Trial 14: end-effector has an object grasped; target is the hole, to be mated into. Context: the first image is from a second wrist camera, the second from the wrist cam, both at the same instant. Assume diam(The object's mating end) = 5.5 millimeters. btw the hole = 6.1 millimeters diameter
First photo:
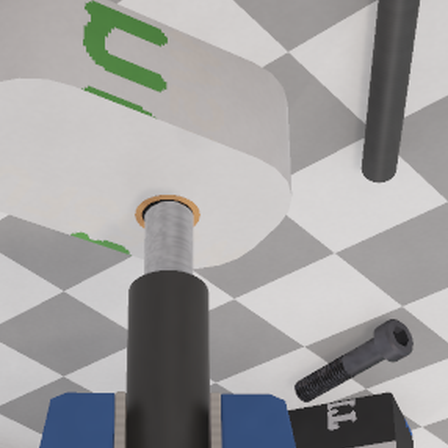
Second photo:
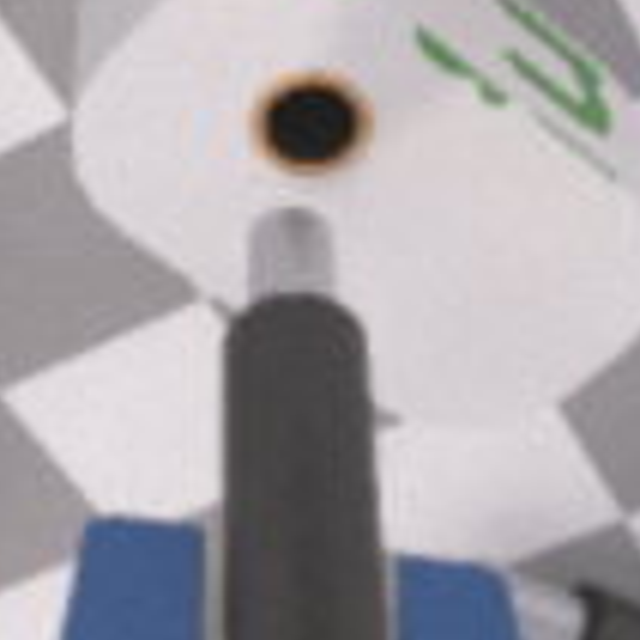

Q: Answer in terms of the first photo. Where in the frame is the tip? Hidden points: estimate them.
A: (169, 211)

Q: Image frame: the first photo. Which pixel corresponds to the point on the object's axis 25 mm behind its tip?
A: (167, 405)

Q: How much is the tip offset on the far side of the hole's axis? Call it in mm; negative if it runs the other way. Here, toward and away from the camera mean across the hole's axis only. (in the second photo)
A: 5

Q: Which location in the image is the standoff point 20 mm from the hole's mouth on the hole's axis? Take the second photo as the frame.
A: (321, 335)

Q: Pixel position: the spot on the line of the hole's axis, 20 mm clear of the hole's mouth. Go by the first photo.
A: (166, 360)

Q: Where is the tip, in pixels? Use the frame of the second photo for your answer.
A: (290, 234)

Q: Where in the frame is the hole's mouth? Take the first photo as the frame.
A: (167, 215)

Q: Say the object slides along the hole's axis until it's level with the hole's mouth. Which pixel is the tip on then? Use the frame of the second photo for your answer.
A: (288, 197)

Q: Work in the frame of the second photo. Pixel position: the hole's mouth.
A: (311, 124)

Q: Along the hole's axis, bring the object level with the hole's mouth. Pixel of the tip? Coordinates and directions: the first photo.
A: (169, 184)

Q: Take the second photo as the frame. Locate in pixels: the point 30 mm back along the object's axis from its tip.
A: (304, 581)

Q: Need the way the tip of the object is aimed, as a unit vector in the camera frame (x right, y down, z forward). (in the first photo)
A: [0.01, -0.89, 0.45]

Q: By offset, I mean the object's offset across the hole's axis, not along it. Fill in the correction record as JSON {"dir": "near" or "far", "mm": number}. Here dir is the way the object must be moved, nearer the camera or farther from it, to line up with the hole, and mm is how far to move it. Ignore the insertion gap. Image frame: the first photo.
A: {"dir": "far", "mm": 6}

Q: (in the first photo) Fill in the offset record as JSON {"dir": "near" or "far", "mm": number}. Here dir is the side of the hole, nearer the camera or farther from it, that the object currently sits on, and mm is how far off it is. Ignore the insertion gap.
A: {"dir": "near", "mm": 6}
